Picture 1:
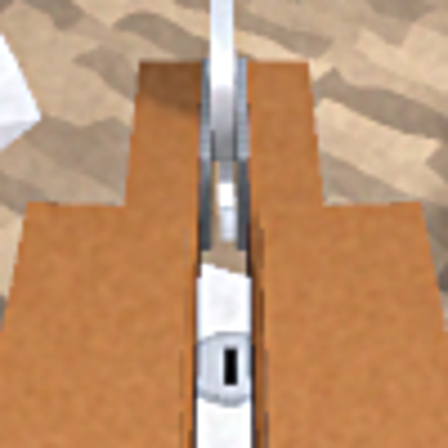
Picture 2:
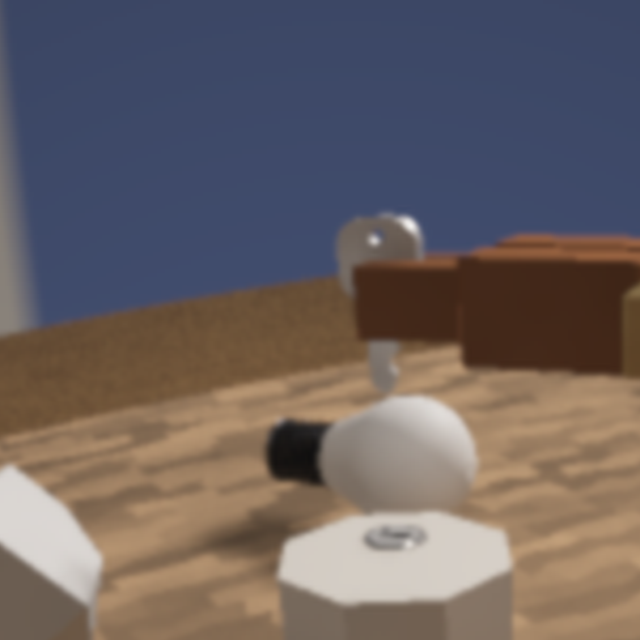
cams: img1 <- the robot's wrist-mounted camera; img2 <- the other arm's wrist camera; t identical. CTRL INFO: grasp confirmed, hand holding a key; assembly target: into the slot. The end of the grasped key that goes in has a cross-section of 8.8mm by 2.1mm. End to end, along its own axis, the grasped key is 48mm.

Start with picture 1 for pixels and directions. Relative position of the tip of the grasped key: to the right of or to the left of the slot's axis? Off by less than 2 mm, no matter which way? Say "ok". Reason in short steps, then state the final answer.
Tip at [228, 233], slot at [231, 365]
Gap along the axis ≈ 41.3 mm
Pushed straight in, it lands at [232, 366]
Its miss has a component of 1.3 px to the right
Scale that way ≈ 5.21 px/mm
Offset = 1.3 / 5.21 = 0.2 mm
Final answer: ok

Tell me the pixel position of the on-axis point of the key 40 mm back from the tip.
[222, 51]

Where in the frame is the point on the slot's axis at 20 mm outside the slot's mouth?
[229, 307]

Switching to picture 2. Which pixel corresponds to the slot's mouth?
[395, 534]

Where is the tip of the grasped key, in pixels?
[387, 392]

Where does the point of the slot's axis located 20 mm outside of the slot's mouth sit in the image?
[391, 467]

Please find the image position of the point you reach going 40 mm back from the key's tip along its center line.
[379, 245]

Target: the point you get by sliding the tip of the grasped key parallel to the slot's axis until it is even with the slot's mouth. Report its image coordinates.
[395, 534]
